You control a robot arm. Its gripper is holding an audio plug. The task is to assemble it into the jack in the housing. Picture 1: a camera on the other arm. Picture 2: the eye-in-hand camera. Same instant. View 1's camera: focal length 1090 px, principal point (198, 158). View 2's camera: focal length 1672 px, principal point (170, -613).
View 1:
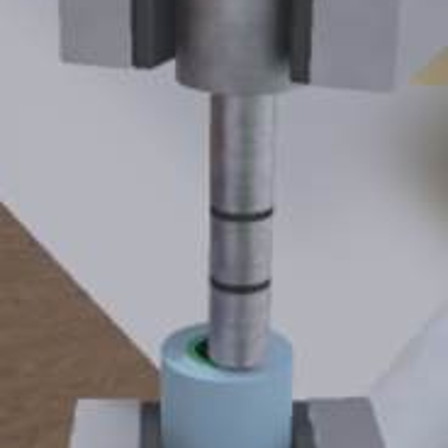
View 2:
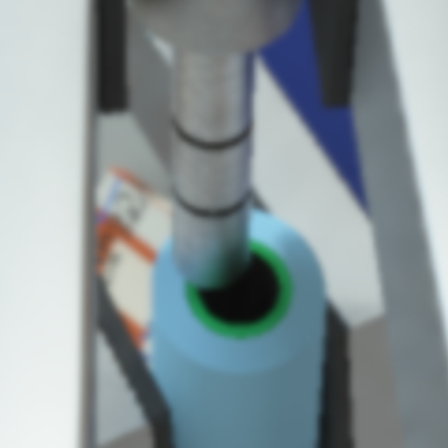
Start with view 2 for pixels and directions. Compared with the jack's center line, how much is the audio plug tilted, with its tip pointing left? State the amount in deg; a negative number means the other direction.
0

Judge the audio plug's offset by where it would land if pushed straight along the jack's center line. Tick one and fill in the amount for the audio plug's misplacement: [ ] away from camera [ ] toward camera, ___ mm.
Away from camera, 2 mm

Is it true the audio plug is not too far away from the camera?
No
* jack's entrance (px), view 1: (226, 349)
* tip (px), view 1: (238, 360)
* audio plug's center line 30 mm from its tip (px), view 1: (243, 78)
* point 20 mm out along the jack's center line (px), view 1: (230, 169)
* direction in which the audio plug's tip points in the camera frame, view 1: [0.00, 0.95, 0.31]
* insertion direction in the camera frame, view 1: [-0.01, 0.96, 0.29]
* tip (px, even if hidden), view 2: (210, 260)
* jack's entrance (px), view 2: (238, 286)
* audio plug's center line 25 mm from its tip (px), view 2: (213, 35)
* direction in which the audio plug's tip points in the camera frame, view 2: [0.00, 0.90, 0.44]
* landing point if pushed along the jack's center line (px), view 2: (210, 261)
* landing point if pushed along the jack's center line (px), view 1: (238, 362)
